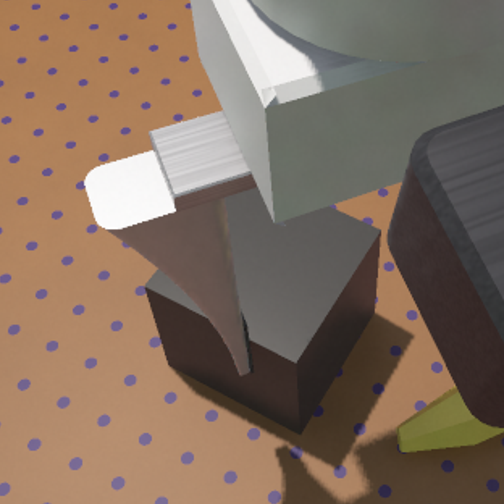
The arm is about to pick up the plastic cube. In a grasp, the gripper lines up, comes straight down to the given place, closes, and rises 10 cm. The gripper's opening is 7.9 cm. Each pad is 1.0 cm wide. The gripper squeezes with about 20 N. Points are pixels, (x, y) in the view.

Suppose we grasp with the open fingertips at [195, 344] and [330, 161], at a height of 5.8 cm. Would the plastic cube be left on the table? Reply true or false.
true
